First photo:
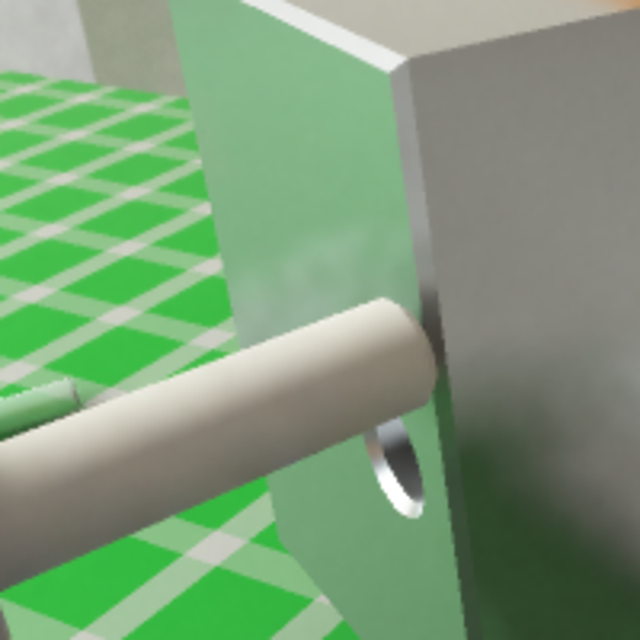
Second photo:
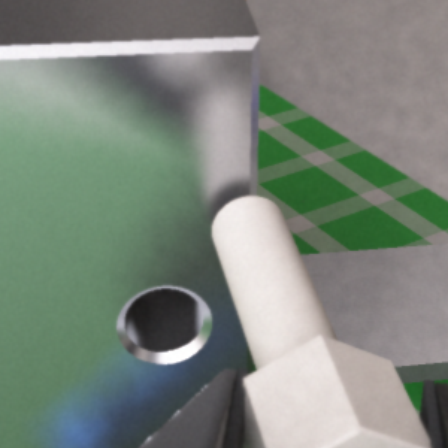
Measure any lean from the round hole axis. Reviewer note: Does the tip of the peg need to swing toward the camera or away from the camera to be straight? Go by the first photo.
The tip needs to swing 2.5° toward the camera.

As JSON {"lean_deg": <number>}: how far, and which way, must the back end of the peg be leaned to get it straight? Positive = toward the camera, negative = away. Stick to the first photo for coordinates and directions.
{"lean_deg": -2.5}

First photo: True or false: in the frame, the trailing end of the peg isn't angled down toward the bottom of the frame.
False

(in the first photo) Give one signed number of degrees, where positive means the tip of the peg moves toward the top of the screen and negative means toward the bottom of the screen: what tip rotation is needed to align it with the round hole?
-3.1

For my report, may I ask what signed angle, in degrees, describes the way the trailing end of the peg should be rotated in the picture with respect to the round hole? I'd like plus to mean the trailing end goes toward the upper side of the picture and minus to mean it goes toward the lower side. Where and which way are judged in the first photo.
+3.1°

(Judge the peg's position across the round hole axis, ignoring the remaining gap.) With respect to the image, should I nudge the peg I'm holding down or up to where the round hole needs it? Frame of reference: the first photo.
down

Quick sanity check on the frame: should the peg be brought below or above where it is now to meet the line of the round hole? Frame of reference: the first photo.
Below

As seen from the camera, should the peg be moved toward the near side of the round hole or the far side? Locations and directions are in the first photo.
far
